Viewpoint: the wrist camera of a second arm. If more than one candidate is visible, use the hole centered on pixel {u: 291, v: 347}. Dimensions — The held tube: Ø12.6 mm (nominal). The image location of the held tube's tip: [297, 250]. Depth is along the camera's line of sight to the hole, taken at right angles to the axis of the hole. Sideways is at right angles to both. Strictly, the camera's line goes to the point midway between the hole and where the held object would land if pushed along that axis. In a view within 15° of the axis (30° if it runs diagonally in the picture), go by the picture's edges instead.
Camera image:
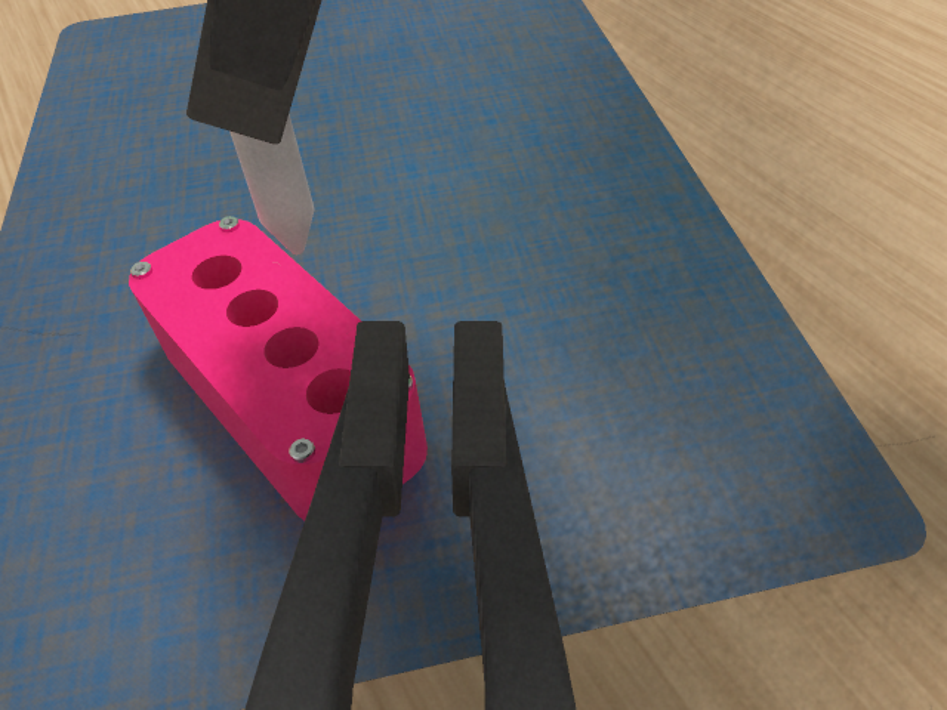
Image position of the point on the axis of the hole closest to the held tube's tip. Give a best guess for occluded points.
[270, 288]
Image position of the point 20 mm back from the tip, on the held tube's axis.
[277, 181]
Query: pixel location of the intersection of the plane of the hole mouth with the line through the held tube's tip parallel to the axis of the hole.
[315, 309]
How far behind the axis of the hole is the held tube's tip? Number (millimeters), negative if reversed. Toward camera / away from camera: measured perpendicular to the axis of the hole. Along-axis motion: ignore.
10.4
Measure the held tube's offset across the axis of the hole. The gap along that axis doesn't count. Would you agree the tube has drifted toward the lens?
No
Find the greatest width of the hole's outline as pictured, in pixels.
56
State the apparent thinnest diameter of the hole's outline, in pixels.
39
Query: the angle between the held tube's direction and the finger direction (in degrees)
27
